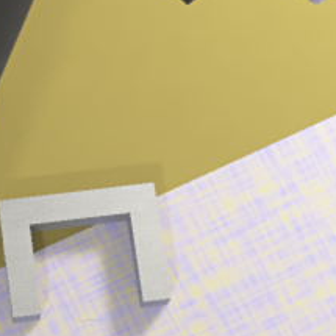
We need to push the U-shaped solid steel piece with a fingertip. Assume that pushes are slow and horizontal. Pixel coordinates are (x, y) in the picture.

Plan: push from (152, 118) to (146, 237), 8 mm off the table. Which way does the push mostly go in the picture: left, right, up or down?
down

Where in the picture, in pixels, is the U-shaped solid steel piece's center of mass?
(81, 239)

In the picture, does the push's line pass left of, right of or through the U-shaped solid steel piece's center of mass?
Right of it

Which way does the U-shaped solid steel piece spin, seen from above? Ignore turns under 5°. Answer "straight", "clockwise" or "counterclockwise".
clockwise
